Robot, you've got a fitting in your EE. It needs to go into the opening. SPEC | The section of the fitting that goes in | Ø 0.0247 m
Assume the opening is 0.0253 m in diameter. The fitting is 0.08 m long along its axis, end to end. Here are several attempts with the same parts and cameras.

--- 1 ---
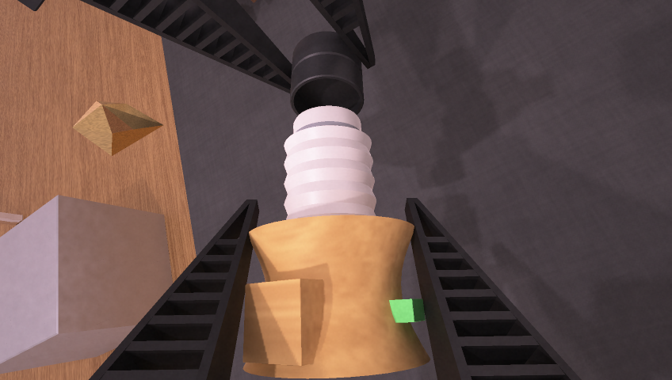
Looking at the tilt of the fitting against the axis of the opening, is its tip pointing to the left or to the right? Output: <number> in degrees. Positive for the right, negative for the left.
-2
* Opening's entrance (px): (327, 103)
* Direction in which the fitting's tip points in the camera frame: [-0.04, -0.95, 0.31]
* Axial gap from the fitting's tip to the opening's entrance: 10 mm

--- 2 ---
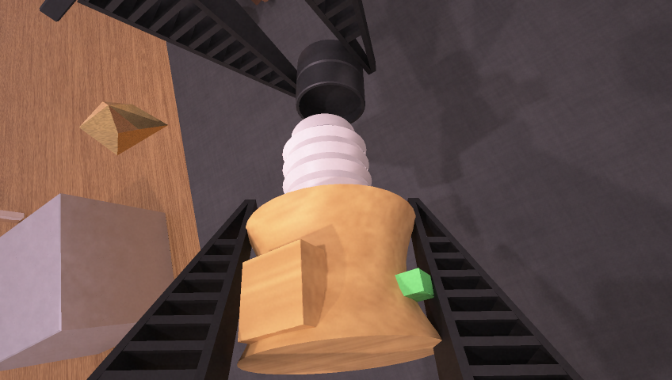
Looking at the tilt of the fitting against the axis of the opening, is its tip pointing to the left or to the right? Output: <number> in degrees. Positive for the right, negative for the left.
-4
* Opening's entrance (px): (330, 107)
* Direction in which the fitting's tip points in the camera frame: [-0.09, -0.83, 0.55]
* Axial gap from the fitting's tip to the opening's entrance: 13 mm

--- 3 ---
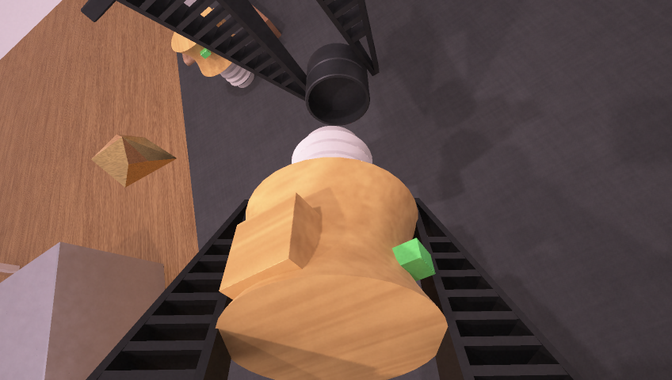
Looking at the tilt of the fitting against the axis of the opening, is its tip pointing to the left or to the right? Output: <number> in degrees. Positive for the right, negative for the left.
0
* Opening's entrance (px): (337, 102)
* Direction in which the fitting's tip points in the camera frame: [-0.01, -0.66, 0.75]
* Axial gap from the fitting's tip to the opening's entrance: 23 mm

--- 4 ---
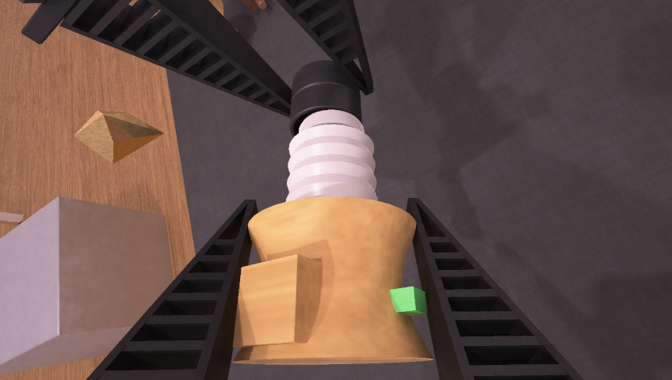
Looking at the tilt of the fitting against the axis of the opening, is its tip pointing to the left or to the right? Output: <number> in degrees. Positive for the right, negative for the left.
0
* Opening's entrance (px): (326, 130)
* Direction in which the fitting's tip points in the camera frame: [-0.01, -0.89, 0.46]
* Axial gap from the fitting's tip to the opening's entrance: 1 mm

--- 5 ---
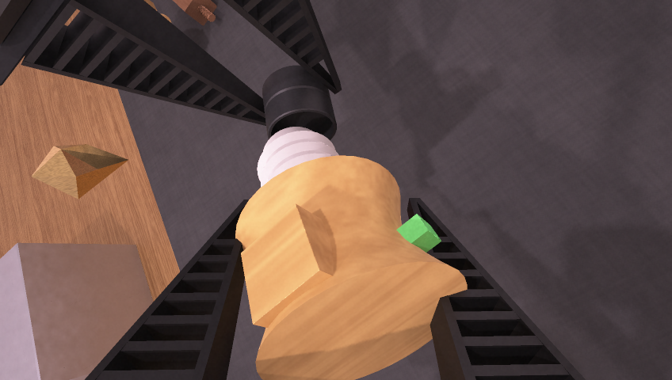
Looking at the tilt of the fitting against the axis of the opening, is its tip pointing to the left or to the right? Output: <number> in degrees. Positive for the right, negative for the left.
-8
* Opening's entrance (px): (302, 132)
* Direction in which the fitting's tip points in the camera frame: [-0.32, -0.64, 0.70]
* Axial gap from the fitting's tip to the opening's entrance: 6 mm

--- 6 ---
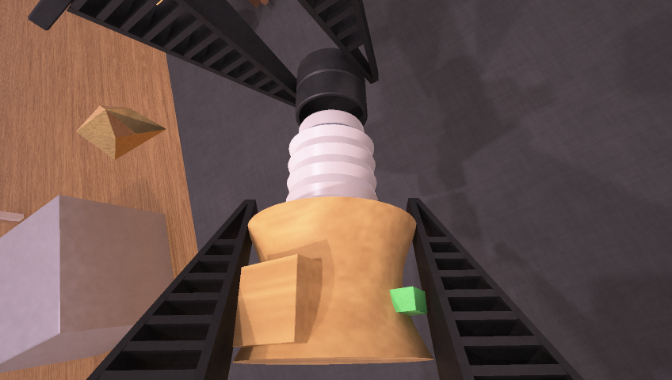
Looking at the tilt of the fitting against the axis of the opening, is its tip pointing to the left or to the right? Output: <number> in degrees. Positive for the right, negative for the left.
0
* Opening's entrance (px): (331, 118)
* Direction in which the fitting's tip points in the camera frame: [-0.01, -0.89, 0.46]
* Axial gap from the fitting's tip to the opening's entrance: 6 mm
